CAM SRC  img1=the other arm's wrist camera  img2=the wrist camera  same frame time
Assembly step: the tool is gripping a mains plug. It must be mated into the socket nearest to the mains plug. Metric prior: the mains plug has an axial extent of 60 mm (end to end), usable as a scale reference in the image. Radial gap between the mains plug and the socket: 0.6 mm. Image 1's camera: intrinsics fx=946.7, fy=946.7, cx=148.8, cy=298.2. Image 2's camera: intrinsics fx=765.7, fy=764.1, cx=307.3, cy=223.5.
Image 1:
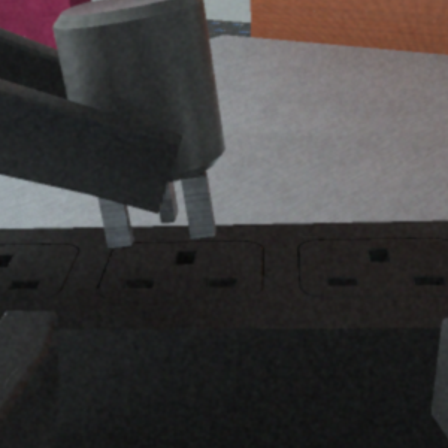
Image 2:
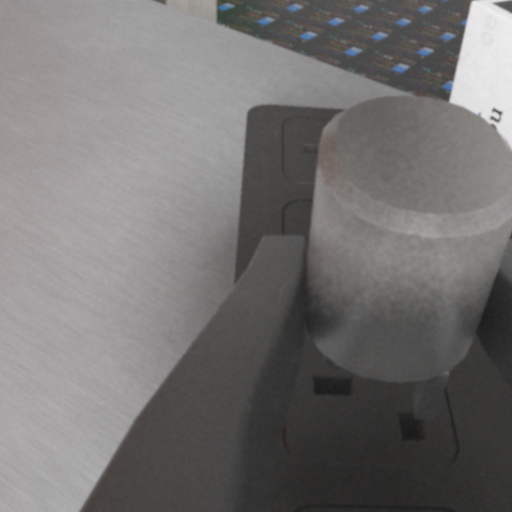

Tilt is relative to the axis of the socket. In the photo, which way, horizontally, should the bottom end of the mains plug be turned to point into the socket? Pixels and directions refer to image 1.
Left
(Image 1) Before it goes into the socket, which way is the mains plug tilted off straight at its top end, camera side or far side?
Far side
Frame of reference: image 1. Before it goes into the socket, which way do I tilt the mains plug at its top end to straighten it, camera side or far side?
Camera side
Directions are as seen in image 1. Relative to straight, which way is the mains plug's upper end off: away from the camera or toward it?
Its upper end is off away from the camera.
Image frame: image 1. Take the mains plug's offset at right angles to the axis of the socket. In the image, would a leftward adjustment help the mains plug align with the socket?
No
